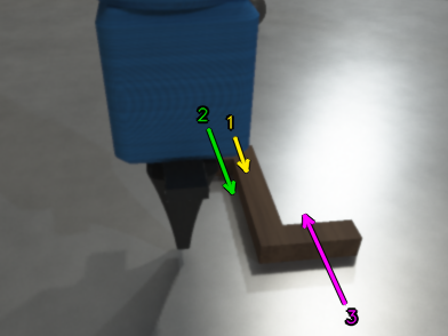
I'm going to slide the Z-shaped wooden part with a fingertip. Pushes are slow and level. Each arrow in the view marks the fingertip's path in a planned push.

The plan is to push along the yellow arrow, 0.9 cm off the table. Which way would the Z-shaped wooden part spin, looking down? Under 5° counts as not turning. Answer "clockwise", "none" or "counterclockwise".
none
